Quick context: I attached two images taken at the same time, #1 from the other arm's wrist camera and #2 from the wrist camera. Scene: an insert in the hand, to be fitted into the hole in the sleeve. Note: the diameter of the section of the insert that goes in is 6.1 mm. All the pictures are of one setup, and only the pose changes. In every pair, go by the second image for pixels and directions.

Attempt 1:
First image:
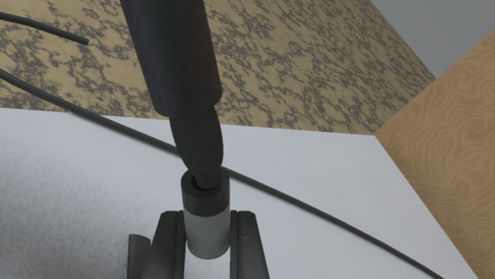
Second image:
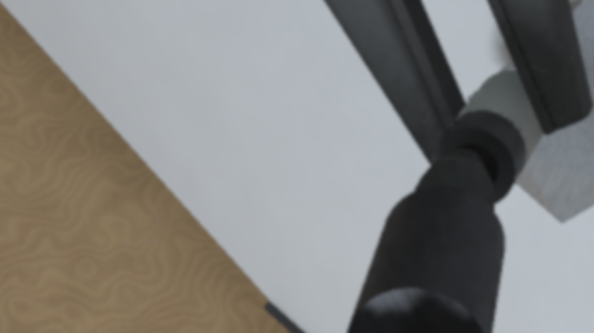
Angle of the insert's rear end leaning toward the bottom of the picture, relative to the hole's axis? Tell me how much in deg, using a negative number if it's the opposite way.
-1
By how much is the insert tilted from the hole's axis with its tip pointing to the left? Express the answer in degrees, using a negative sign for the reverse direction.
10
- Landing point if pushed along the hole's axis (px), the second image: (463, 166)
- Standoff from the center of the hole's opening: 1 mm

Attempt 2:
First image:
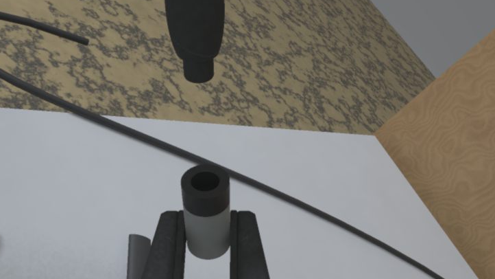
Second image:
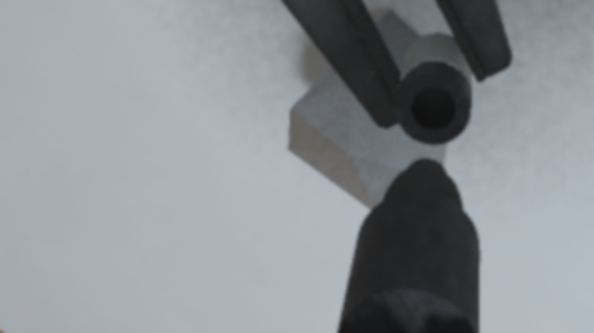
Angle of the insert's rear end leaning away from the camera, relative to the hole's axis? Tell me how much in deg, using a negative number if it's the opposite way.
0
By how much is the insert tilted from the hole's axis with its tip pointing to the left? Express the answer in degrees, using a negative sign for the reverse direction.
0
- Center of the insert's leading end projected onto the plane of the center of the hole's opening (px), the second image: (433, 109)
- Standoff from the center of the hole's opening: 29 mm

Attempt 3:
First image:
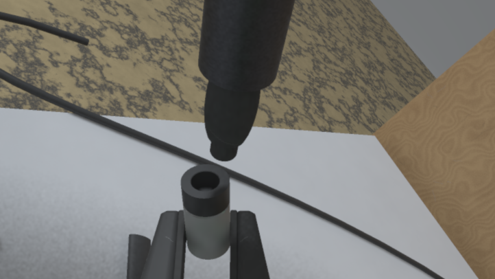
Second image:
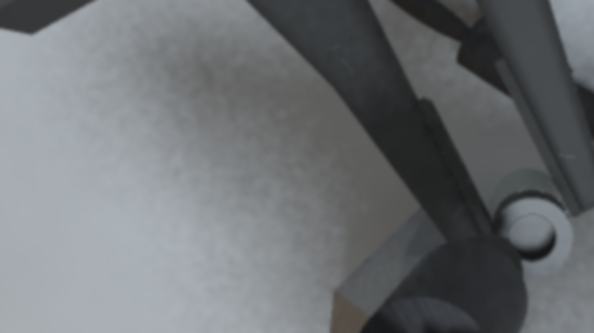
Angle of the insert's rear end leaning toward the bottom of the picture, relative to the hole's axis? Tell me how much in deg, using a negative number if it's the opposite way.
-1
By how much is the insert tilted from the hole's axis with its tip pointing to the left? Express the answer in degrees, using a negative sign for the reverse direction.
-9
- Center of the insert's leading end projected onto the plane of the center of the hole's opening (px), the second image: (495, 236)
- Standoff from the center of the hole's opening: 11 mm

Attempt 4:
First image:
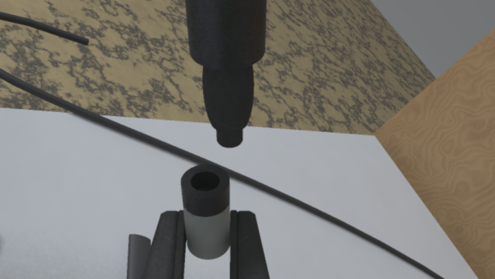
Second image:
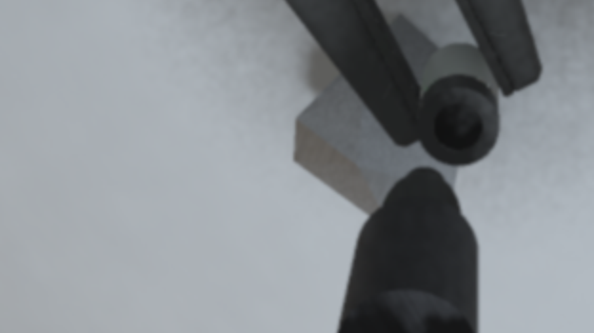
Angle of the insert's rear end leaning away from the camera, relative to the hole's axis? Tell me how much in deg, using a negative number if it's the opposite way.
-1
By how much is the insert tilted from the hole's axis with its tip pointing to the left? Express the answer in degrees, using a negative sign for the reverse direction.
0
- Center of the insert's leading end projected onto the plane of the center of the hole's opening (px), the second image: (427, 157)
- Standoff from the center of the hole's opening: 11 mm

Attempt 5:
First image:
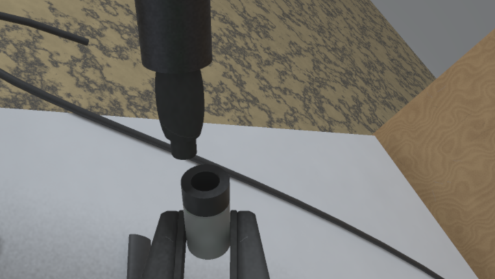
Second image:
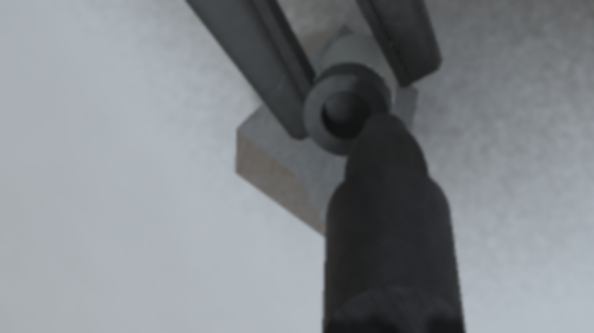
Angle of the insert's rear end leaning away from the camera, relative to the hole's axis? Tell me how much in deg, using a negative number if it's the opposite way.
7
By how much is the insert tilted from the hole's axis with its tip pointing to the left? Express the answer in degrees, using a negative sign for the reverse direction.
7
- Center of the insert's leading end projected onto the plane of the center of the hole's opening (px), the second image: (387, 118)
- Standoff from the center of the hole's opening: 6 mm
